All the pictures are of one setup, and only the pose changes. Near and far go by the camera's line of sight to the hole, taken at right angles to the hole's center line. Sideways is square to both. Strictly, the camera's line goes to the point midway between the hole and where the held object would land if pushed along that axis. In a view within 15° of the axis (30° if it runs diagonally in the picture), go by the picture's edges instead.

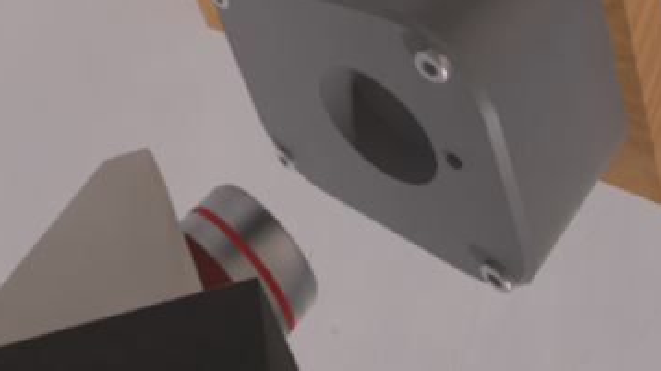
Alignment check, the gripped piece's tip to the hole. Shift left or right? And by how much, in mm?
0.0 mm

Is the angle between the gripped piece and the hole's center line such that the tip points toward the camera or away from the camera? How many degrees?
0°

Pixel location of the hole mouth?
(374, 125)

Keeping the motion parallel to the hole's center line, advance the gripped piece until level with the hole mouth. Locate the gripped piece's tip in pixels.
(374, 125)

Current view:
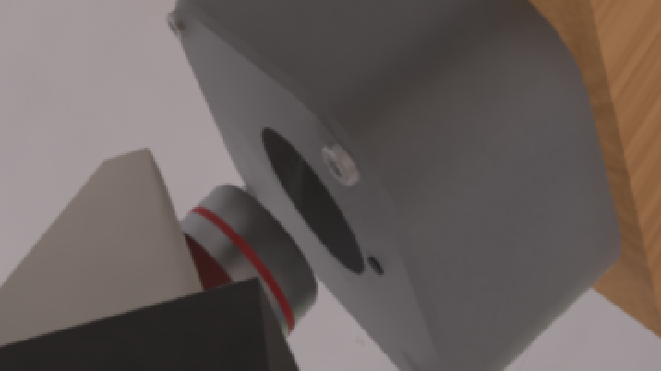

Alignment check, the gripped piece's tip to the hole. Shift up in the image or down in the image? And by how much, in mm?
up, 0.7 mm

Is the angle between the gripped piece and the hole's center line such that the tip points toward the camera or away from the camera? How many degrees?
away, 8°

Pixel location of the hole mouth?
(309, 198)

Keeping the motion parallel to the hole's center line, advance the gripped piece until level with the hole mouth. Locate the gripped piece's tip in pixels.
(308, 207)

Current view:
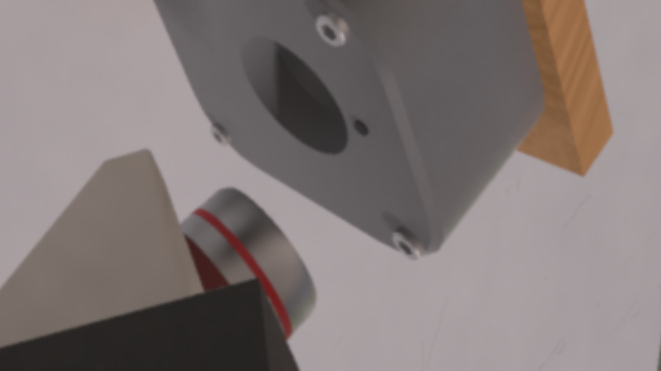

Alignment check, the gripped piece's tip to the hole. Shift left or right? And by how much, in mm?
left, 10.5 mm

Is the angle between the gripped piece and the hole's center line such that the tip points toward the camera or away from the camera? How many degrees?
toward, 1°

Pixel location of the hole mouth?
(291, 95)

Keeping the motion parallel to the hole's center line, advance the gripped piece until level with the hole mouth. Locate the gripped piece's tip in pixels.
(347, 159)

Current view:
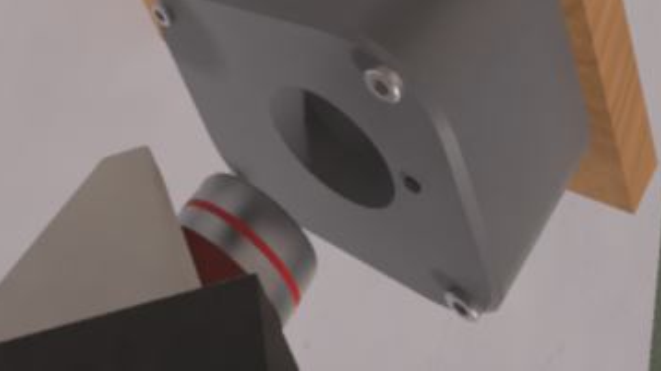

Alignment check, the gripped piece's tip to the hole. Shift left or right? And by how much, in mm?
right, 0.3 mm

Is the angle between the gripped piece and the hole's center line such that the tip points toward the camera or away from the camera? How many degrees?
away, 2°

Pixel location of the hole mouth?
(327, 146)

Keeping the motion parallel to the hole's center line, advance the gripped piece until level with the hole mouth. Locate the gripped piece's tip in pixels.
(316, 156)
